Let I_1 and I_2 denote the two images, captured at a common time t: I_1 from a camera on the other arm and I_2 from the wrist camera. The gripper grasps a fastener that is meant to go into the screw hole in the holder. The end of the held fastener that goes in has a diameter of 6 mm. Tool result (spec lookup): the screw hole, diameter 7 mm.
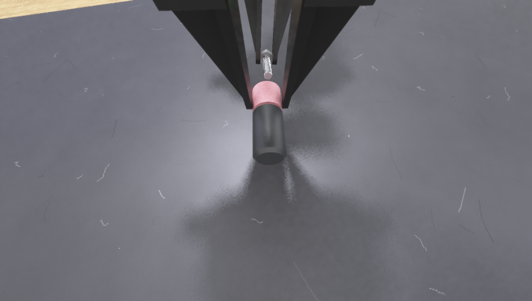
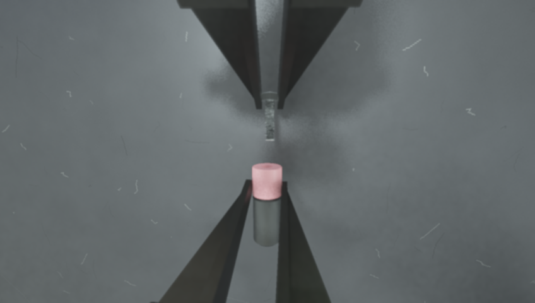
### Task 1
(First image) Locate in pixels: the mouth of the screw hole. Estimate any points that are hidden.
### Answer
(266, 91)

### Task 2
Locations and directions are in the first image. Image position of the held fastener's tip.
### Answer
(267, 76)

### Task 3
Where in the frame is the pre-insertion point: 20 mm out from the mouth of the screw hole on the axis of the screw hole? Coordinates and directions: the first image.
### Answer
(265, 71)

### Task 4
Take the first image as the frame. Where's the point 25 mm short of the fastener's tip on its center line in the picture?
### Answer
(266, 57)

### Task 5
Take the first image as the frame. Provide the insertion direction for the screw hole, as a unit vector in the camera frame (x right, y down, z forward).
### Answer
[0.04, 0.86, -0.50]

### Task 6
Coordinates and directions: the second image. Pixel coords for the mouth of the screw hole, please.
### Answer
(267, 166)

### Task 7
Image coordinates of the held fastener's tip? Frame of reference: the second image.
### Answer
(269, 140)

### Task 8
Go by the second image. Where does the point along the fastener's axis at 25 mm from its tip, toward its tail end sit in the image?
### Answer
(269, 98)

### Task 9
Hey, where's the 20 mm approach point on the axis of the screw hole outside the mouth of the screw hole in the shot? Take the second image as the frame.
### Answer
(267, 134)

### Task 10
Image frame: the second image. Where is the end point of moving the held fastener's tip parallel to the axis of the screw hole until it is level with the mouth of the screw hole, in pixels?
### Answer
(269, 166)

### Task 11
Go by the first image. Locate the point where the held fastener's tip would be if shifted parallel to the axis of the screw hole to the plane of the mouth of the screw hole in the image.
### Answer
(269, 92)

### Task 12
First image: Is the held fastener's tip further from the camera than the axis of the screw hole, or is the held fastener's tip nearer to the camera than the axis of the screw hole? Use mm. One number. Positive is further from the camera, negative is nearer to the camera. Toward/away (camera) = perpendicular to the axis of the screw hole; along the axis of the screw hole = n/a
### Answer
1

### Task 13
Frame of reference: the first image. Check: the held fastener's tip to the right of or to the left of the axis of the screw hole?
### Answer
Right

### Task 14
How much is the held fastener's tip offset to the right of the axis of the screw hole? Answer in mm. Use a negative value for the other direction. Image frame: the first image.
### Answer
2

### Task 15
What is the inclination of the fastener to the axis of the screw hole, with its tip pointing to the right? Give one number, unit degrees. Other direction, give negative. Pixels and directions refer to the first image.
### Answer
1

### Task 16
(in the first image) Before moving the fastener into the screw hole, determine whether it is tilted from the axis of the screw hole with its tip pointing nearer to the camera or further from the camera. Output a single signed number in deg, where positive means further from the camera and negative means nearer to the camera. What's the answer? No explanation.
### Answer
-7

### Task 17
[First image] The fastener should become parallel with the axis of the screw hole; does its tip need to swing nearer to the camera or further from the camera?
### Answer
Further
